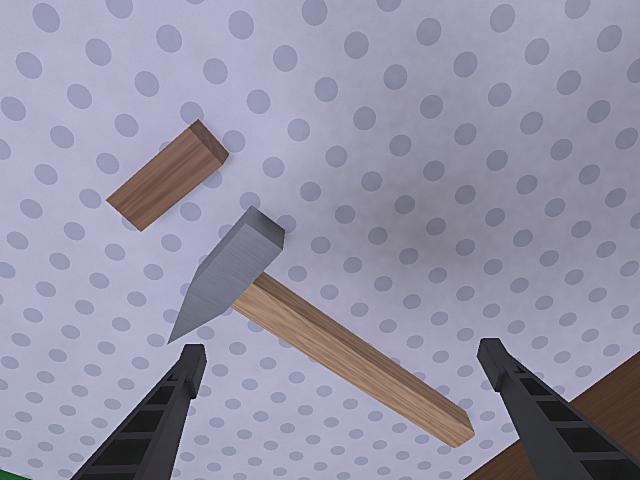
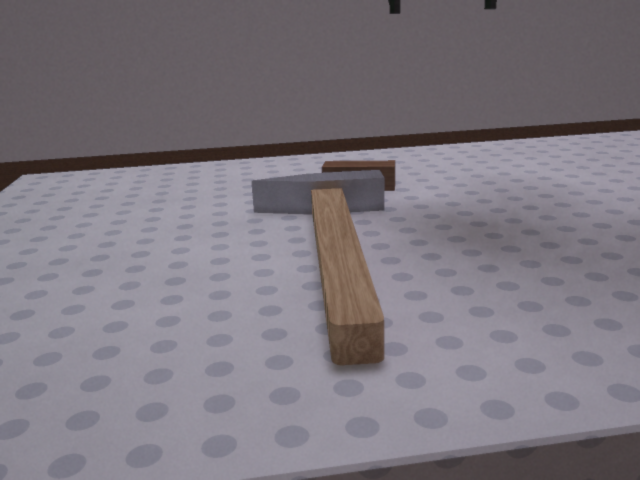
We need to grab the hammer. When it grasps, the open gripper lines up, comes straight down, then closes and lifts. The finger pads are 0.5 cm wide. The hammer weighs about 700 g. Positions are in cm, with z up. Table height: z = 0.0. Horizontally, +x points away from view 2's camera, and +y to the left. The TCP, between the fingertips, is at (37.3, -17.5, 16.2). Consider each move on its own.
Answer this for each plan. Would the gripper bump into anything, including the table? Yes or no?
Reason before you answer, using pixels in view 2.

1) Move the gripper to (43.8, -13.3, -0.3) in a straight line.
Path of the gripper's tip: (439, 11) to (380, 191)
Height above the table: 16.2 cm to -0.3 cm
After 15.2 cm, a finger hits the block at (353, 161).
Answer: Yes

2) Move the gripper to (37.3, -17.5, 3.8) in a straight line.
Path of the gripper's tip: (439, 11) to (436, 164)
Height above the table: 16.2 cm to 3.8 cm
Nothing is in the way.
Answer: No
